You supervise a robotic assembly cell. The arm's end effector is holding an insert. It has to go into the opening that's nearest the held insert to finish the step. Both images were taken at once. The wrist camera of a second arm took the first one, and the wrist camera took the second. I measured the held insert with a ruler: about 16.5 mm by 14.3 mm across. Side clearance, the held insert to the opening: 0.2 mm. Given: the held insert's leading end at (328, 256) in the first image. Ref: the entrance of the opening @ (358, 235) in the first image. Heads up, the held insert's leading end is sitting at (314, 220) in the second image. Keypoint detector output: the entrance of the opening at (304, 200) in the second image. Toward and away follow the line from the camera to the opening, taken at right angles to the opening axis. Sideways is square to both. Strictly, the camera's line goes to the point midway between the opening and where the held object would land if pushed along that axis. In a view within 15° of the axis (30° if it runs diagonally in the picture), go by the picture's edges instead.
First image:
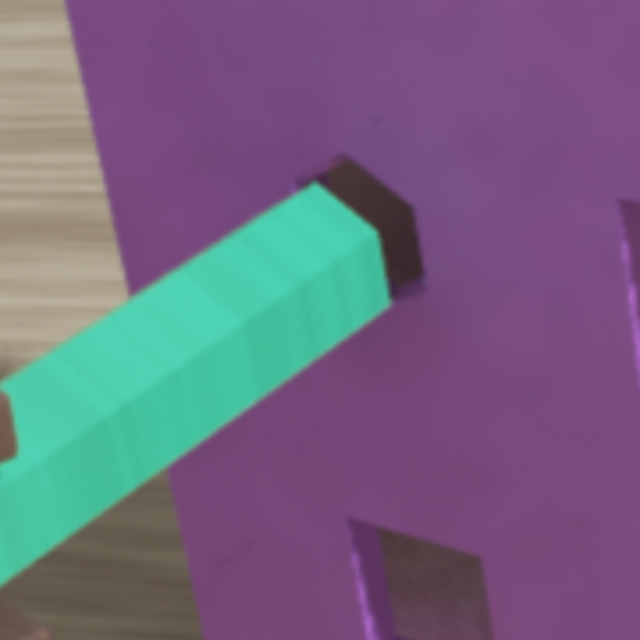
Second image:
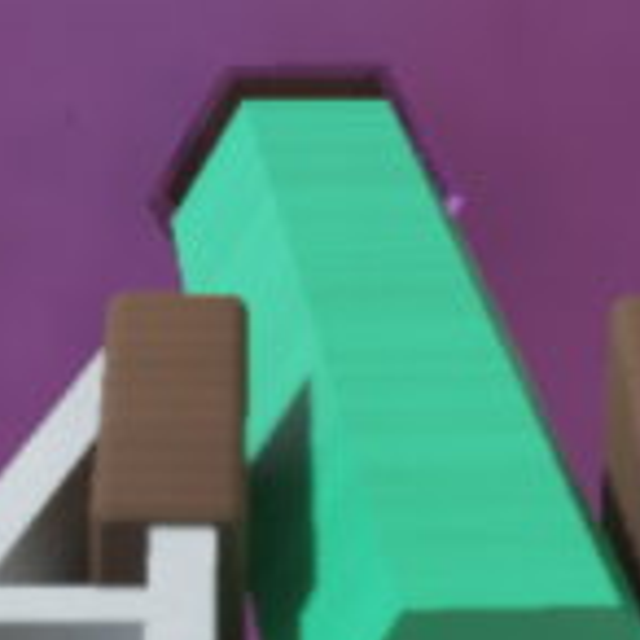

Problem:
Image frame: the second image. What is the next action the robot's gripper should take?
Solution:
It's lined up and straight, so push it straight in.
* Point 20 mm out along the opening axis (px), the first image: (227, 323)
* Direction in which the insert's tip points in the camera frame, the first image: [0.56, -0.40, 0.72]
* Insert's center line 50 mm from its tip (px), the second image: (409, 499)
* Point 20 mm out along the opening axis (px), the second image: (335, 292)
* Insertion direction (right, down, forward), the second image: [-0.10, -0.34, 0.94]
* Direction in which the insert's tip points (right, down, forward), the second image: [-0.10, -0.34, 0.94]
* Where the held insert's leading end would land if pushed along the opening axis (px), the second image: (307, 200)
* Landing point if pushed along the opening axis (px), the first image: (358, 236)
